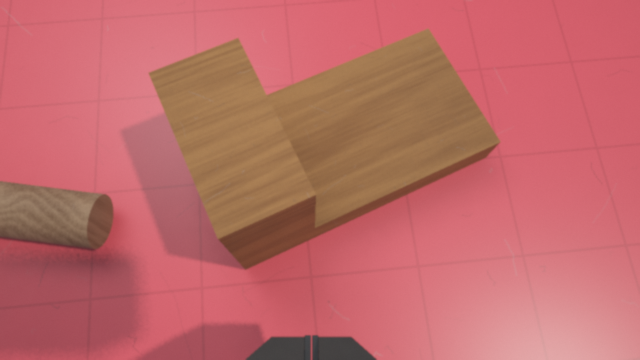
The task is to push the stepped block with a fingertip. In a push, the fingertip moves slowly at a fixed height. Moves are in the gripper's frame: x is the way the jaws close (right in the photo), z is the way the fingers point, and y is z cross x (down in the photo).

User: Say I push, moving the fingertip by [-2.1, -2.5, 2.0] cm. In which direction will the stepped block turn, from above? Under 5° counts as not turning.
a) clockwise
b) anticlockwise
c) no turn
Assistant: a
